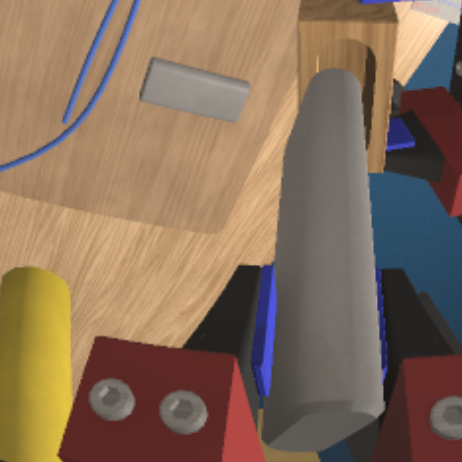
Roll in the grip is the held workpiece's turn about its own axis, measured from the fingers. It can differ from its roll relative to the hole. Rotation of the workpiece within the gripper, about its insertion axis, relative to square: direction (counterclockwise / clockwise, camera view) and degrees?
clockwise, 16°
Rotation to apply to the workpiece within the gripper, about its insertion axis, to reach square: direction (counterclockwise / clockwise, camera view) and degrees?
counterclockwise, 16°
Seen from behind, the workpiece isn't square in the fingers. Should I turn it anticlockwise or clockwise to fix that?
anticlockwise
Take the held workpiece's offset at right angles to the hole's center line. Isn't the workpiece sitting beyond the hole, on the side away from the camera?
Yes
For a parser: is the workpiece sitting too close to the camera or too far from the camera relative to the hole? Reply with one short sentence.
It is too far from the camera.
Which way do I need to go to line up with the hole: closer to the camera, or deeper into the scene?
Closer to the camera.
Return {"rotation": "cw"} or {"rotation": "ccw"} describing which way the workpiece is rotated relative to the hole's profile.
{"rotation": "cw"}
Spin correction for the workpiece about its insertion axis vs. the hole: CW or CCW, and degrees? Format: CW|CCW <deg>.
CCW 16
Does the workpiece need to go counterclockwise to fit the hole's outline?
Yes
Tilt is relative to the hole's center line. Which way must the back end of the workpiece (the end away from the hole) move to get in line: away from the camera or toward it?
Toward it
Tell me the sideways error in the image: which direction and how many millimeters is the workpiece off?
Left, 5.9 mm
